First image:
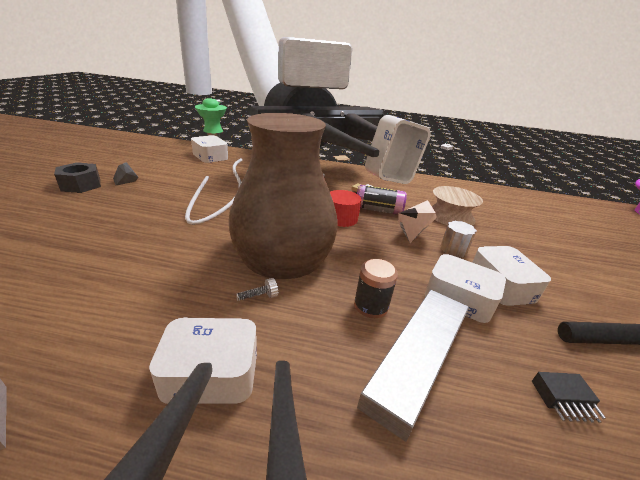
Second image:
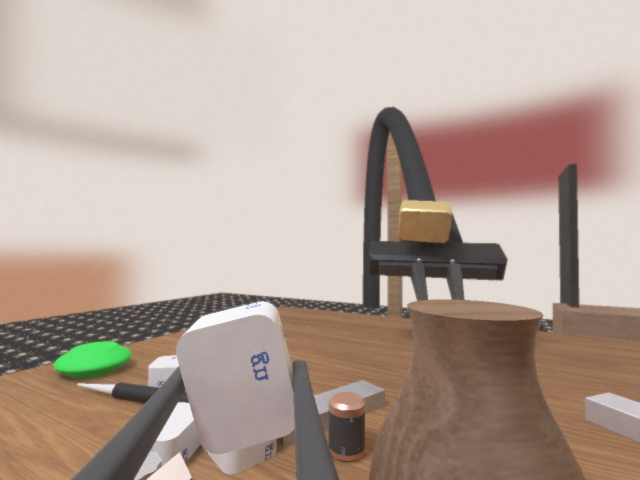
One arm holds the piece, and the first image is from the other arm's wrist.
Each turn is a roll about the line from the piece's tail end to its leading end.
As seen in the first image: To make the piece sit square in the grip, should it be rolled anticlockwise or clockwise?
Anticlockwise
